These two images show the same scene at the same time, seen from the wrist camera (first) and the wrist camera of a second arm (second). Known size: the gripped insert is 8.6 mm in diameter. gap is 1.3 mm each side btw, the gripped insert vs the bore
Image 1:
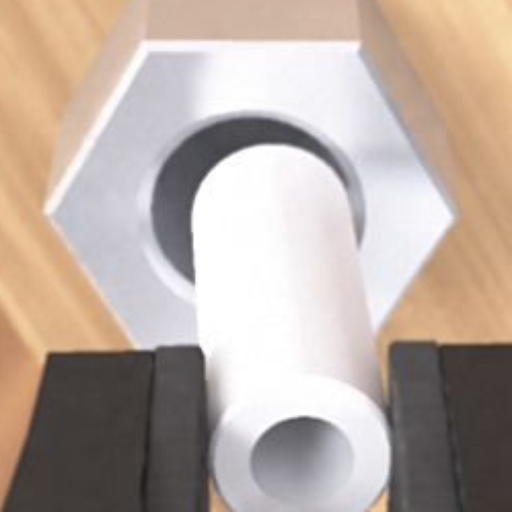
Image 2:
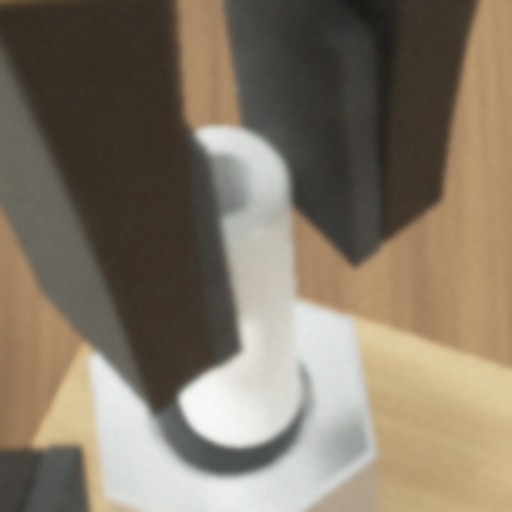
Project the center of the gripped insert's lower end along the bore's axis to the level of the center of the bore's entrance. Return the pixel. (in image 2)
(241, 394)
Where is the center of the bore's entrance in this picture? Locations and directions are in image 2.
(230, 403)
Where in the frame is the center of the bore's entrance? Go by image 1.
(251, 216)
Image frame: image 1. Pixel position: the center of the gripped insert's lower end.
(272, 218)
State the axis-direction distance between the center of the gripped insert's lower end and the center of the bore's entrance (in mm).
0.3 mm
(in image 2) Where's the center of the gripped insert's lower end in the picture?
(241, 392)
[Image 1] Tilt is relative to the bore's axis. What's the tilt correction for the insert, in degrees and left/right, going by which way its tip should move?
3° right
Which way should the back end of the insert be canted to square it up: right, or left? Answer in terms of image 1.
It should be canted left.
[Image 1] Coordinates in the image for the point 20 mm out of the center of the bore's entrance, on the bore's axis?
(251, 390)
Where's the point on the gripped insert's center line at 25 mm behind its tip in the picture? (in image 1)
(300, 444)
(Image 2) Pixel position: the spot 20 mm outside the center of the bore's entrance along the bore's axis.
(200, 264)
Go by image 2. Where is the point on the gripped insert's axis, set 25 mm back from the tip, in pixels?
(220, 198)
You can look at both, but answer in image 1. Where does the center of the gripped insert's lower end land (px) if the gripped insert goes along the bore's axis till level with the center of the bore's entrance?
(272, 215)
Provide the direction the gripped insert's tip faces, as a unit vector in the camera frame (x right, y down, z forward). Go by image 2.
[-0.04, 0.40, 0.92]
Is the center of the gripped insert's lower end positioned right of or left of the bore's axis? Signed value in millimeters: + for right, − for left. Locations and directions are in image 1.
1.1
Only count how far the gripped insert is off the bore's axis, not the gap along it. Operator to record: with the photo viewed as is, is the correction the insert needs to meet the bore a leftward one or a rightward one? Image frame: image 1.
Leftward
